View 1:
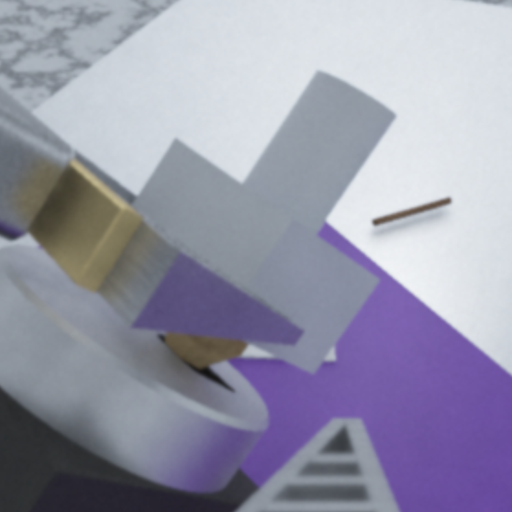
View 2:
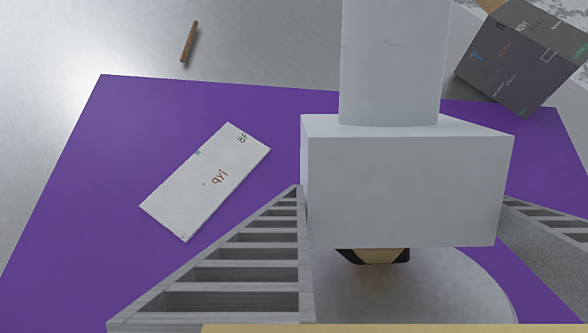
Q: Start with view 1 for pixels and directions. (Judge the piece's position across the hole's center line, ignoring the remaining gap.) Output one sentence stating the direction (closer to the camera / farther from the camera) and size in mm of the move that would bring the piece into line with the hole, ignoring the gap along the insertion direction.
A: Move it 3 mm farther from the camera.
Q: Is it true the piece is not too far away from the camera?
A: Yes
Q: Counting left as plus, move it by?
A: -4 mm
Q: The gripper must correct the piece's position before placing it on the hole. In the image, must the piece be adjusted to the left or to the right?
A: To the right
